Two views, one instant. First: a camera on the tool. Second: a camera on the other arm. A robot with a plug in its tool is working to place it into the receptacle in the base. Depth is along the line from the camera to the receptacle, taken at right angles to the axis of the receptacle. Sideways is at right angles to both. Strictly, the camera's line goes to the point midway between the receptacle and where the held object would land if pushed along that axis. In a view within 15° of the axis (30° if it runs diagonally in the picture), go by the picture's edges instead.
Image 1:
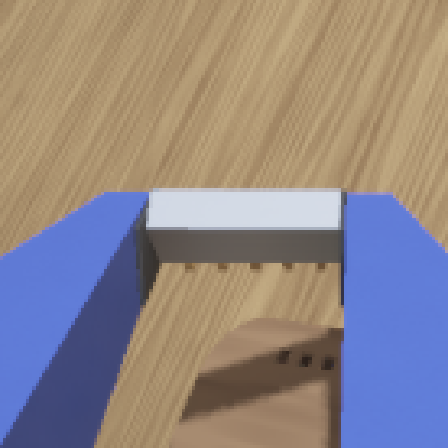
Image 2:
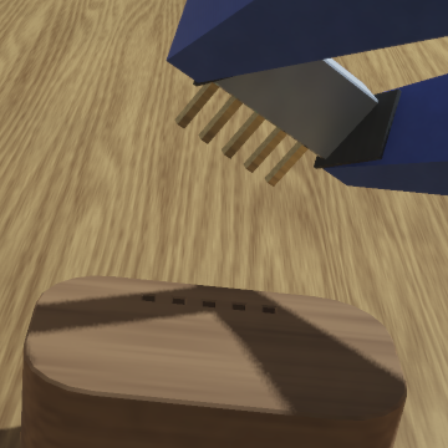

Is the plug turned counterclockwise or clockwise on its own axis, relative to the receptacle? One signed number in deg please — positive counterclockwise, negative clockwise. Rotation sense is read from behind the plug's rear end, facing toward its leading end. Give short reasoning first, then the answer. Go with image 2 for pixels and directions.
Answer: Across its leading end, its midline runs from (175, 122) to (272, 184)
Matched to the receptacle, that would run from (172, 112) to (276, 194)
So it's rolled about 20° counterclockwise
So: 20
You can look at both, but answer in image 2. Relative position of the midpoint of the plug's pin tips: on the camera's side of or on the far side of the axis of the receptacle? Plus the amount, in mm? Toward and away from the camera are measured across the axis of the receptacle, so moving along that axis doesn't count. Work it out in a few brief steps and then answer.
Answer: Image 2: leading end at (225, 154), receptacle at (209, 303)
Image 1: leading end at (256, 266), receptacle at (328, 363)
Let g be the gap along the axis, d the offset away from image 2's camera, and s the offset to the right in image 2
s ≈ -0.6 mm
In image 2 it looks 24.0 mm out along the axis: 0.88 g + 0.48 d = 24.0
In image 1 it looks -5.4 mm across the axis (down is positive): -0.96 d - 0.28 s = -5.4
Solving: g = 24.1 mm, d = 5.8 mm
So: Far side, 5.8 mm
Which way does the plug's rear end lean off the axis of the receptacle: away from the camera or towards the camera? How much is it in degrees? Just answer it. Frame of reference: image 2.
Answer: Away, 5°
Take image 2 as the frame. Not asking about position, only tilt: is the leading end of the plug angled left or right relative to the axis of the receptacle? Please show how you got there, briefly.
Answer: Leading end at (225, 154)
10 mm back along its center line: (267, 106)
If it were straight, that would be at (234, 93)
The difference has a component of 35.1 px right
At about 6.44 px/mm, that's 35.1 / 6.44 = 5.5 mm
Its rear end leans asin(5.5 / 10) = 33° that way, so its leading end points left
So: Left
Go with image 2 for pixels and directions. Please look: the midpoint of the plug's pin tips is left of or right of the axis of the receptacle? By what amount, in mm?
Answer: Left, 0.6 mm
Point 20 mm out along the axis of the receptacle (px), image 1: (258, 312)
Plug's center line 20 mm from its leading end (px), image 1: (245, 212)
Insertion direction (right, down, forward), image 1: [0.51, 0.53, 0.67]
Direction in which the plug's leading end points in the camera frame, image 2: [-0.62, 0.68, 0.40]
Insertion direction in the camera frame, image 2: [-0.08, 0.86, 0.51]
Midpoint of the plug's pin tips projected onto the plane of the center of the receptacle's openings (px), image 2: (207, 286)
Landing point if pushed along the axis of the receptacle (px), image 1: (339, 331)
